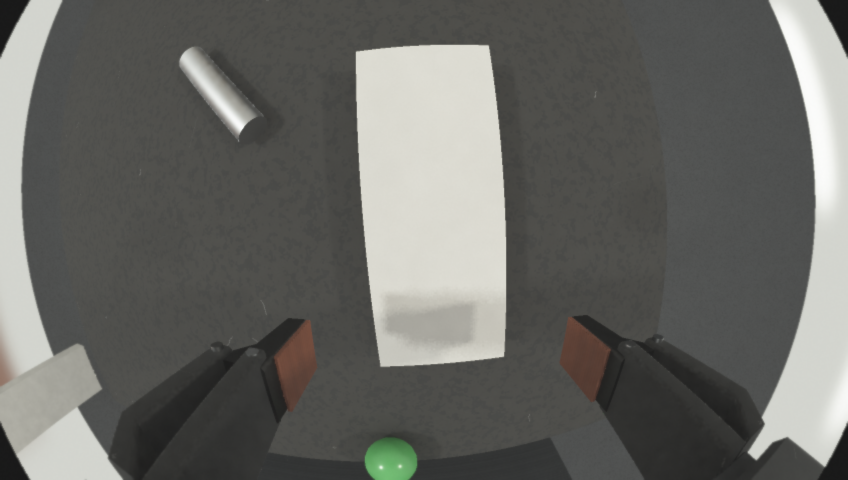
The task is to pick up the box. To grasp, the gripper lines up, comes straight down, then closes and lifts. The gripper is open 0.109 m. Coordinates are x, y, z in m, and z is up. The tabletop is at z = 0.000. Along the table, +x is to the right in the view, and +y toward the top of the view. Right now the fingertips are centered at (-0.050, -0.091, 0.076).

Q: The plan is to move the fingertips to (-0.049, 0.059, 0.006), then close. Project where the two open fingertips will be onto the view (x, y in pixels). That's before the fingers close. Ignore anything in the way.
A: (351, 64) and (516, 68)

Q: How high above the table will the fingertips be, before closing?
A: 0.006 m

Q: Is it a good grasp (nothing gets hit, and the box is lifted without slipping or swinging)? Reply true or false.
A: true

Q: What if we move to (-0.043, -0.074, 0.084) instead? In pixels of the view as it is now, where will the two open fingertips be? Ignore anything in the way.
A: (316, 316) and (590, 310)

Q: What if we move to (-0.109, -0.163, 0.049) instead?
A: (263, 408) and (427, 425)

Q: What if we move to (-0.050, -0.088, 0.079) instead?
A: (311, 341) and (566, 337)

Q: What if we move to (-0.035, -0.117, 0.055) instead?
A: (360, 369) and (562, 360)

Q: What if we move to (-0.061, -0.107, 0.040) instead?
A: (319, 336) and (512, 337)

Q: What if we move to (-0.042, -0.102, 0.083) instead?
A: (329, 375) and (579, 366)
